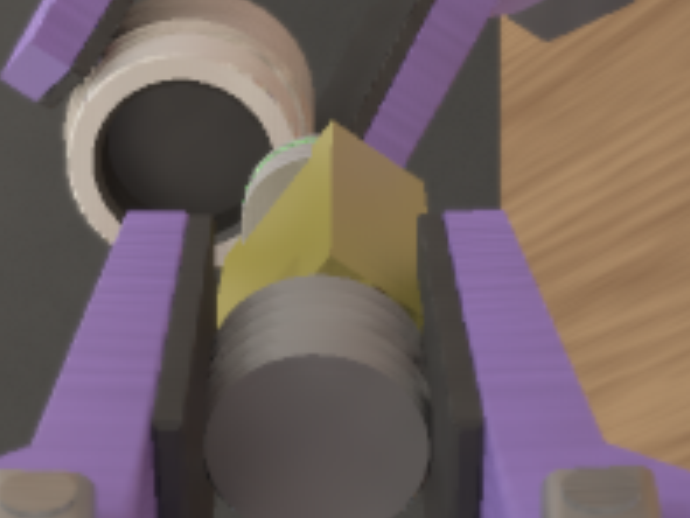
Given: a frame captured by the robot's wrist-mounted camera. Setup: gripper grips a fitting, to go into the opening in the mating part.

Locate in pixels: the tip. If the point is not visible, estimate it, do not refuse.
(323, 195)
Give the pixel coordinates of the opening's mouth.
(183, 166)
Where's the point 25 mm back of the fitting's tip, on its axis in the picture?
(320, 295)
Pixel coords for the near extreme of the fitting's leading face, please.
(329, 138)
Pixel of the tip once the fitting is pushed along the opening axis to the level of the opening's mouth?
(322, 166)
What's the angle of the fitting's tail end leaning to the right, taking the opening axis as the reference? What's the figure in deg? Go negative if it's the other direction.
-1.1
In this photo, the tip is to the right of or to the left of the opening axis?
Right
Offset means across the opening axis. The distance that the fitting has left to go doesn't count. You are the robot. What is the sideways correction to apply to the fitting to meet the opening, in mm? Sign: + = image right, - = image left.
-15.7 mm
